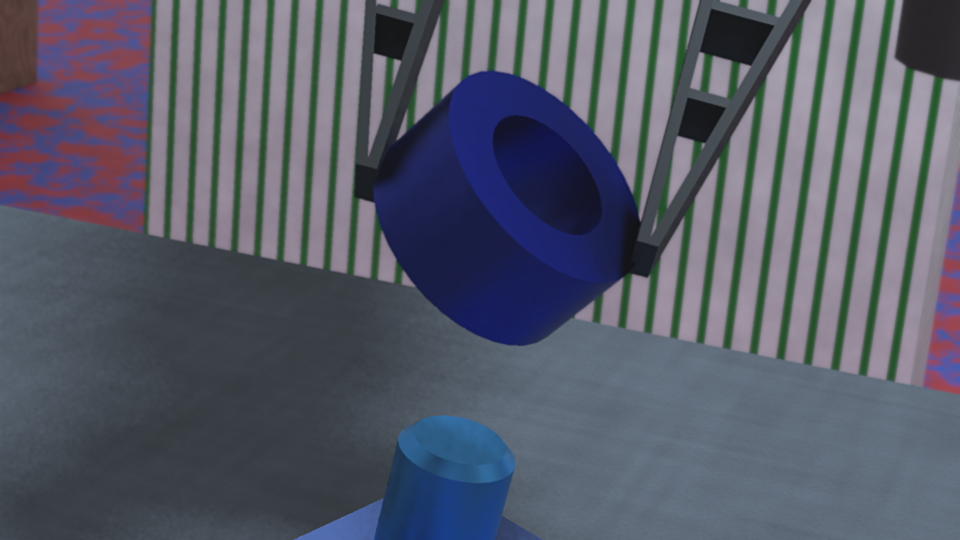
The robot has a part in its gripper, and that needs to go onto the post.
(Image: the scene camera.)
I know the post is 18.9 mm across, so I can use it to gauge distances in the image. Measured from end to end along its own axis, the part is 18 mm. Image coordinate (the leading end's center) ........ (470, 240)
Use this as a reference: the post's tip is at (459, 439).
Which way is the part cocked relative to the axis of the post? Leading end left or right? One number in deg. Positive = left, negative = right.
29
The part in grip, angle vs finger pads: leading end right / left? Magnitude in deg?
left, 30 degrees
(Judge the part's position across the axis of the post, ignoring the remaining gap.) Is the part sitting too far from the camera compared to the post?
No
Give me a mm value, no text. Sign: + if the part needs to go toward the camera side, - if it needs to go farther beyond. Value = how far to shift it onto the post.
-4
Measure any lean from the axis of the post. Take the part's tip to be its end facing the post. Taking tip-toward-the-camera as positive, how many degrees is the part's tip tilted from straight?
-17 degrees
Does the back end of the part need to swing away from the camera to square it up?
Yes
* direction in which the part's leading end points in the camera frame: [-0.63, 0.53, 0.56]
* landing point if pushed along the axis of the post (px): (420, 443)
